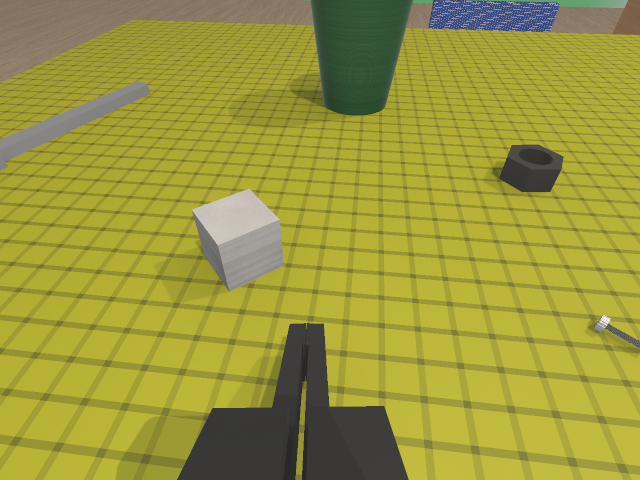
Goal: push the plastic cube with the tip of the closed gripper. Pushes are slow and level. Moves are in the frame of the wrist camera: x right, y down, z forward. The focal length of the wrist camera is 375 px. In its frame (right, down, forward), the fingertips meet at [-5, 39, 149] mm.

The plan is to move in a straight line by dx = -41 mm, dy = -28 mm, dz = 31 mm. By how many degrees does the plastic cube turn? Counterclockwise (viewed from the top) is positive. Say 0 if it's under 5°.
-28

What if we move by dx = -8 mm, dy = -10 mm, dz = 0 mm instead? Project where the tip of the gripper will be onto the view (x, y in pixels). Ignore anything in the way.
[286, 312]
